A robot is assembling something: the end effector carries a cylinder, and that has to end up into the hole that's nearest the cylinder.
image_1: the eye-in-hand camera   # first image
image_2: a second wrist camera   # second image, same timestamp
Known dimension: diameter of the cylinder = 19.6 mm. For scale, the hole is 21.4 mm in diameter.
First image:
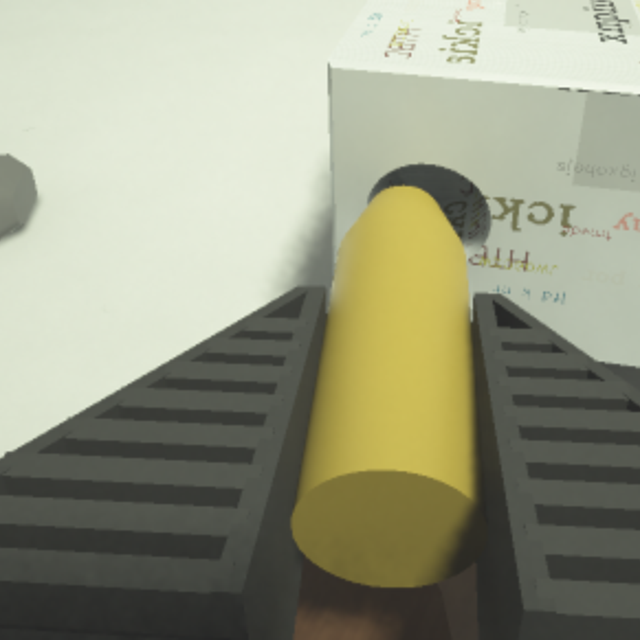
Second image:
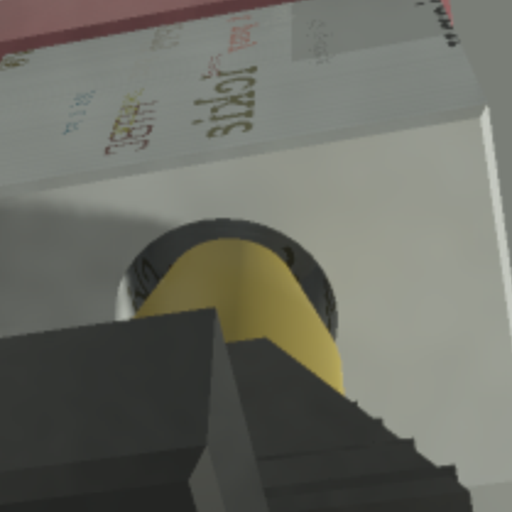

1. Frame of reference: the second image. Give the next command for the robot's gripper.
Swing the cylinder's back end 8° closer to the camera, pivoting on its tip. Move the cylinder 4 mm farther from the camera. Then slide it straight in.
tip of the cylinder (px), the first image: (403, 216)
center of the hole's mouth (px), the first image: (427, 217)
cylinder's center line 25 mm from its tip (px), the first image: (398, 327)
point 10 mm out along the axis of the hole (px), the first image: (419, 254)
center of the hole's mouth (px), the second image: (226, 319)
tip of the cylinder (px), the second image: (230, 293)
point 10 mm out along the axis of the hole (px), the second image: (220, 377)
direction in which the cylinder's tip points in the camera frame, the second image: [0.05, -0.47, 0.88]
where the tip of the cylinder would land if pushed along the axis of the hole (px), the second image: (231, 282)
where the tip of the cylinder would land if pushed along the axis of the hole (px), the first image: (405, 209)
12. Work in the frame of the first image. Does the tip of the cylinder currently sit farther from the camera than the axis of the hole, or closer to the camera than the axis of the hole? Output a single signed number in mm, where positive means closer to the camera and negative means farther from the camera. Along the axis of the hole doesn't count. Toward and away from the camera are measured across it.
1
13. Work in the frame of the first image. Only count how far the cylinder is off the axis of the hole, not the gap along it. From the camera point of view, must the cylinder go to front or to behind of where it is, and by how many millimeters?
To behind, 1 mm
